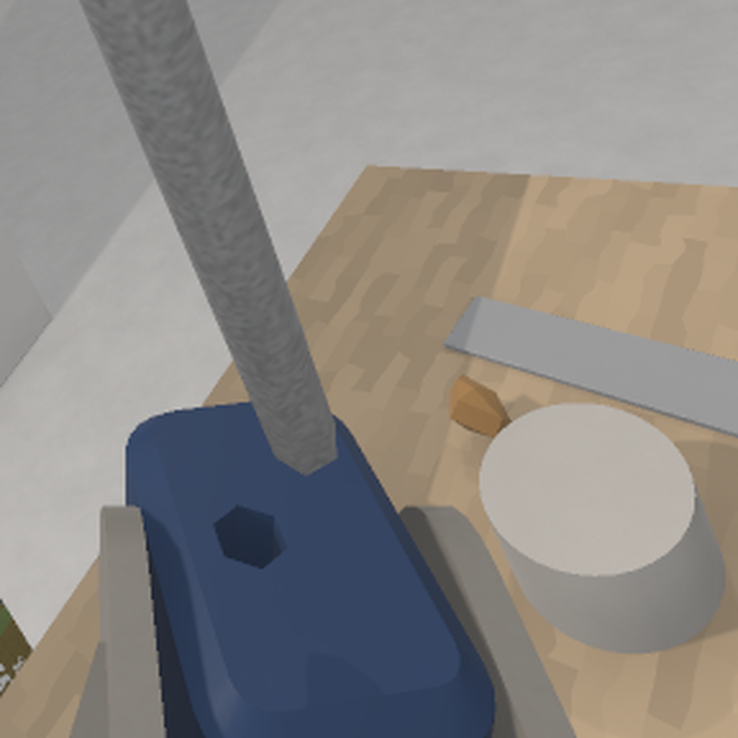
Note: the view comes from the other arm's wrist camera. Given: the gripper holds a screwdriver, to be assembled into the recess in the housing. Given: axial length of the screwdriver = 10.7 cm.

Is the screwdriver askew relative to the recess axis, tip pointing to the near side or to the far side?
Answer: Far side

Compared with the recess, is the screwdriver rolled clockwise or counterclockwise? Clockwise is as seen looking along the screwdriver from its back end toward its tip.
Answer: Clockwise

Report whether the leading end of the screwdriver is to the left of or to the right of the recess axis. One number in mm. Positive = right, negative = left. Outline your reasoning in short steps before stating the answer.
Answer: Tip at [306, 442], recess at [249, 536]
Gap along the axis ≈ 7.6 mm
Pushed straight in, it lands at [299, 541]
Its miss has a component of 50.8 px right
Scale that way ≈ 16.41 px/mm
Offset = 50.8 / 16.41 = 3.1 mm
Answer: 3.1
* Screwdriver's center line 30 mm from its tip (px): [173, 102]
